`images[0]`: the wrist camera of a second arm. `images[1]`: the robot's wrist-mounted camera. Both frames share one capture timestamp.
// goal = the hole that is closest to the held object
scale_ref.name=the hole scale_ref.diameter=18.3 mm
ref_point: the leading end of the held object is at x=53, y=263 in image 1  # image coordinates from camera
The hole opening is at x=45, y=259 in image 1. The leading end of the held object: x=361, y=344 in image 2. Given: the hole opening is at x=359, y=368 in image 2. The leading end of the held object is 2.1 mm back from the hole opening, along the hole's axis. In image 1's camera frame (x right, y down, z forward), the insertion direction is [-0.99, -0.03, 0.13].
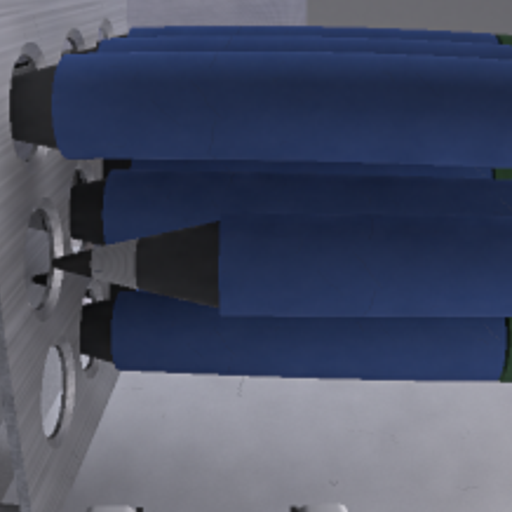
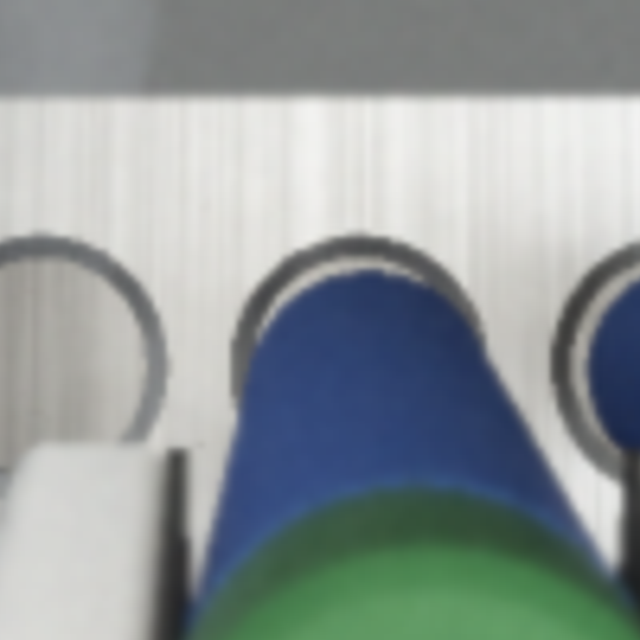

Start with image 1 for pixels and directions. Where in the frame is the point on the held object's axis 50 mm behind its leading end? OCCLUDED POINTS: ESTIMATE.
x=341, y=265
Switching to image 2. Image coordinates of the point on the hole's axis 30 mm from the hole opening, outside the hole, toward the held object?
x=366, y=400
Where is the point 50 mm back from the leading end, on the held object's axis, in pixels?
x=375, y=443
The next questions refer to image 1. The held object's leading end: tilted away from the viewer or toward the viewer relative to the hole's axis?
Toward
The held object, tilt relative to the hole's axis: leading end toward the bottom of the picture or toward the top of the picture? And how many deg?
Down, 1°
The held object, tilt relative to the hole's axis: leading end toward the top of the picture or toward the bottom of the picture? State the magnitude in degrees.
Down, 1°
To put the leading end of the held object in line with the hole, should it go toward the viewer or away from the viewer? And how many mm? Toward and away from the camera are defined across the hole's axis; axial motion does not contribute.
Away, 2 mm
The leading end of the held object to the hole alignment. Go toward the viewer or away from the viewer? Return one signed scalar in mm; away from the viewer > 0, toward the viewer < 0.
+2
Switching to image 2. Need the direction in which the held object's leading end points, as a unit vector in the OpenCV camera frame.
[0.00, 0.14, 0.99]
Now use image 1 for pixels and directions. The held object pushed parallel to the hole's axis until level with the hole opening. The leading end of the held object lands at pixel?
x=41, y=262
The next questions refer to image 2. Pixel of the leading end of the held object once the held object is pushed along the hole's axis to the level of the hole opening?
x=361, y=342
